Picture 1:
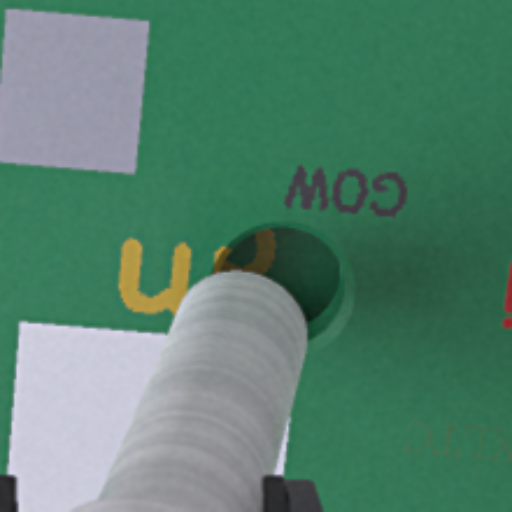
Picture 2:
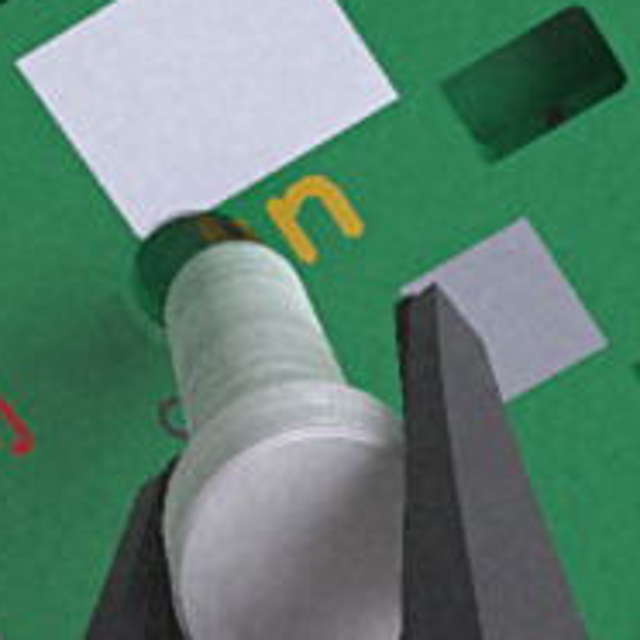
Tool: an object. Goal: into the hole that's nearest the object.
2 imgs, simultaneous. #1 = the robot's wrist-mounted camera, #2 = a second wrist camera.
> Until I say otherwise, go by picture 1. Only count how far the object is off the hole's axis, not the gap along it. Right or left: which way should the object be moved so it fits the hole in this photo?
right

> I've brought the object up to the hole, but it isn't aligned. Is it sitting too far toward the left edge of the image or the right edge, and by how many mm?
The left edge, 4.6 mm

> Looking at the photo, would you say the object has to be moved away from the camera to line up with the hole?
Yes

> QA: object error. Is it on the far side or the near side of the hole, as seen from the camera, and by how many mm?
Near side, 1.2 mm

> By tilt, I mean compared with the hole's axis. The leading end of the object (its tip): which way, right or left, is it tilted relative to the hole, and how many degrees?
Right, 13°

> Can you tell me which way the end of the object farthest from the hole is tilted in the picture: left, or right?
Left
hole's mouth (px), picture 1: (281, 291)
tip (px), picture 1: (241, 332)
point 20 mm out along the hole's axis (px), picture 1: (299, 378)
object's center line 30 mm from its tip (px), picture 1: (182, 506)
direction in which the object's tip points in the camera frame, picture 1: [0.21, -0.25, 0.95]
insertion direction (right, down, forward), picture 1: [0.00, -0.20, 0.98]
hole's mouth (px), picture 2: (198, 281)
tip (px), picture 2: (235, 311)
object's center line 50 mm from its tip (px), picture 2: (315, 559)
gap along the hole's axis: 10.9 mm
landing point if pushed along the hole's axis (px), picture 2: (239, 256)
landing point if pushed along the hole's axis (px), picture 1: (235, 288)

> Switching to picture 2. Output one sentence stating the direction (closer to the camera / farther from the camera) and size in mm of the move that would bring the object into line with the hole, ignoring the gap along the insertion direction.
Move it 3.0 mm farther from the camera.

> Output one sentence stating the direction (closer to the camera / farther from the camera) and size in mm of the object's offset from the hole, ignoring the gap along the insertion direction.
The object is 3.0 mm closer to the camera.

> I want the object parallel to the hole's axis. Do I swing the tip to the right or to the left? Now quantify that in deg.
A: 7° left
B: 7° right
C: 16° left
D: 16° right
B

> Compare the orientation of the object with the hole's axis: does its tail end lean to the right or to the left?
right
